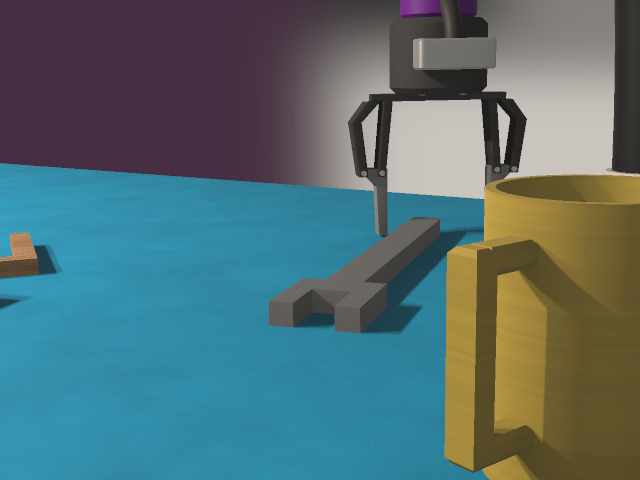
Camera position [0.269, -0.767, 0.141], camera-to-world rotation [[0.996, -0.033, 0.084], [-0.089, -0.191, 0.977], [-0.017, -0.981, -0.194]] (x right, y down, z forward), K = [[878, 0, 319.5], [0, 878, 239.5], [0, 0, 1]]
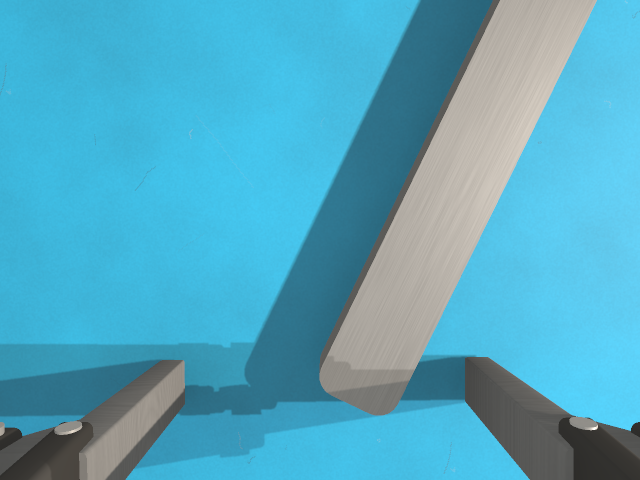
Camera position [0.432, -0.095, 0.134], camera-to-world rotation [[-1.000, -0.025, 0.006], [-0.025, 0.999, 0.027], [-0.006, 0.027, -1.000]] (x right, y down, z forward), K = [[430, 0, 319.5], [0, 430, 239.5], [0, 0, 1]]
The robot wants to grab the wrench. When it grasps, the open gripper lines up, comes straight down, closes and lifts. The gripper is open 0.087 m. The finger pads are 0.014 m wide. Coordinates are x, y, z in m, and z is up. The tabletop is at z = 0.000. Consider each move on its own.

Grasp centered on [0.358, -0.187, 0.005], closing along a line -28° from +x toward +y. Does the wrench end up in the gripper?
Yes

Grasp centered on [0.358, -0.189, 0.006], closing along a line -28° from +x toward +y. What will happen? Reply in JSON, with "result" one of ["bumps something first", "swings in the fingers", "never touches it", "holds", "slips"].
{"result": "holds"}
